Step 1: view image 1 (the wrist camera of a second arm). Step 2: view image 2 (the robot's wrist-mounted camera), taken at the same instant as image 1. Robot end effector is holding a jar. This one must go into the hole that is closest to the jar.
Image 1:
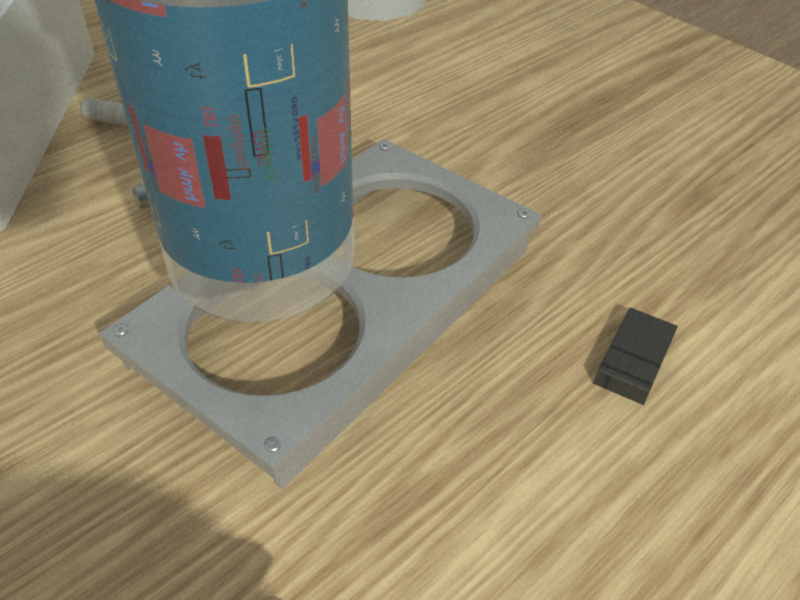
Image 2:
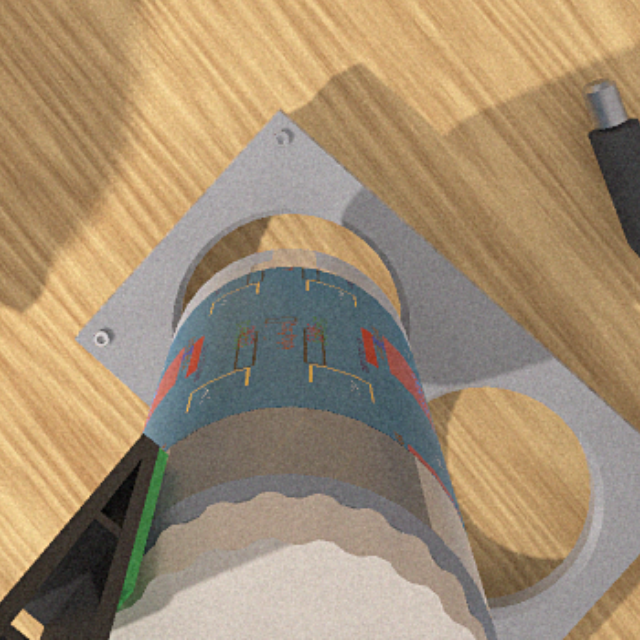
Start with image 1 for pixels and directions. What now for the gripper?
It's lined up and straight, so push it straight in.
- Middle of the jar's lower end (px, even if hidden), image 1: [262, 258]
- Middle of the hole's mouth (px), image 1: [272, 321]
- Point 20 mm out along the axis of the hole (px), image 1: [267, 281]
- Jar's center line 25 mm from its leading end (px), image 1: [254, 198]
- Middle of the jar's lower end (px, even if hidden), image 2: [290, 366]
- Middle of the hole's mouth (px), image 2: [291, 327]
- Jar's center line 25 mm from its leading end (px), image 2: [289, 406]
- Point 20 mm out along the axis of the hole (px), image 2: [290, 352]
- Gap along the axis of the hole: 31 mm
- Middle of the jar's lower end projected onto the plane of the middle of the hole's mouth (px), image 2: [290, 325]
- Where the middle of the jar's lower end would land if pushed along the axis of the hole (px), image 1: [271, 321]
